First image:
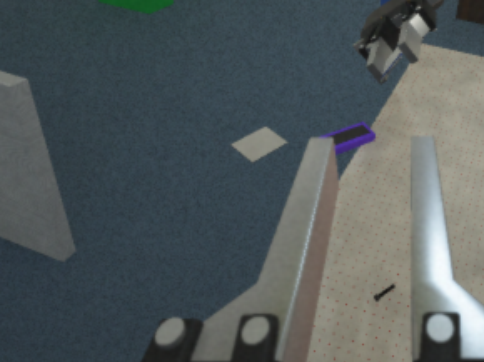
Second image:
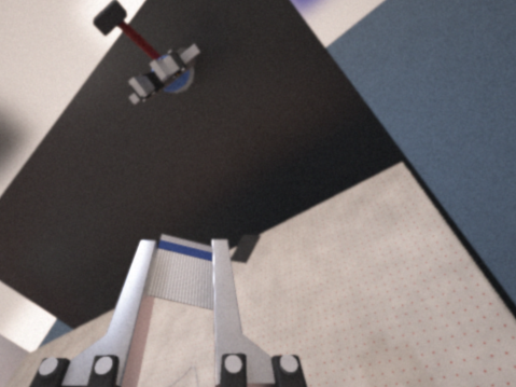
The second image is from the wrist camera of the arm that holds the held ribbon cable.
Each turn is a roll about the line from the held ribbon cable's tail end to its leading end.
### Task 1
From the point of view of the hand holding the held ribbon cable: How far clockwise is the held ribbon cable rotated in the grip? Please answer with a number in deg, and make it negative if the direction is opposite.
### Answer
17.9
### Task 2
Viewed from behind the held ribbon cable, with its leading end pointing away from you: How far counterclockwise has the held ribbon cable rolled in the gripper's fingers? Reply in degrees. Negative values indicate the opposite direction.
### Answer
-17.9
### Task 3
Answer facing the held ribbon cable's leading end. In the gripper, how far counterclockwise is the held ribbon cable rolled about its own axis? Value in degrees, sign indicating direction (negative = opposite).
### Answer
17.9
